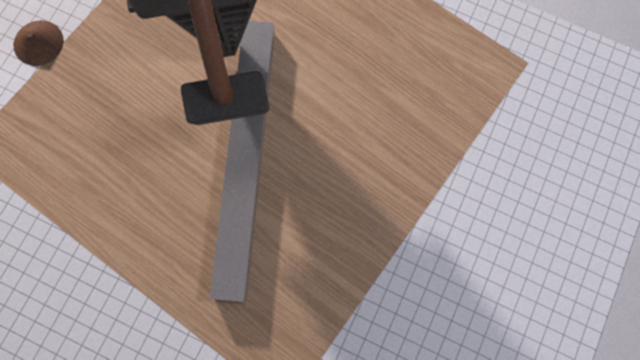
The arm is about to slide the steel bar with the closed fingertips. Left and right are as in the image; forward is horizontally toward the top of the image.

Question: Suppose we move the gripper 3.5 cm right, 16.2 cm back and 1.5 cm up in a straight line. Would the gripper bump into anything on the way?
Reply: Yes
